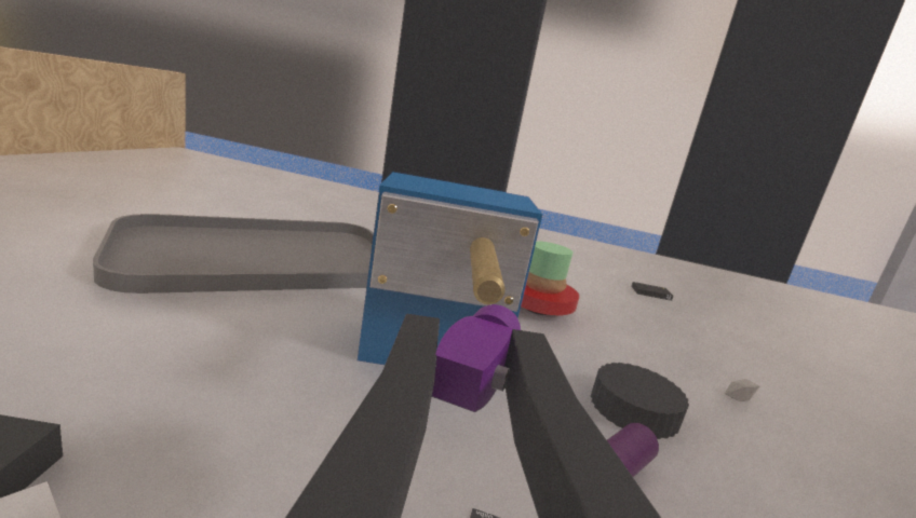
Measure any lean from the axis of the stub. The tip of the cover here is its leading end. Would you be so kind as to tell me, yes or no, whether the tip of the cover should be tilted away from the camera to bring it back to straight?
No

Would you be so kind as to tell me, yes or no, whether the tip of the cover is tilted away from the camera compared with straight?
Yes

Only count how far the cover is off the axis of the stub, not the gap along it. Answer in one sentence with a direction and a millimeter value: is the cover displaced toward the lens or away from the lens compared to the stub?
It is displaced 2 mm away from the lens.

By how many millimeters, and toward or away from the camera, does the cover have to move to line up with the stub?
2 mm toward the camera.

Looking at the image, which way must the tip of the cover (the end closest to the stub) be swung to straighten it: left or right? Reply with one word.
left
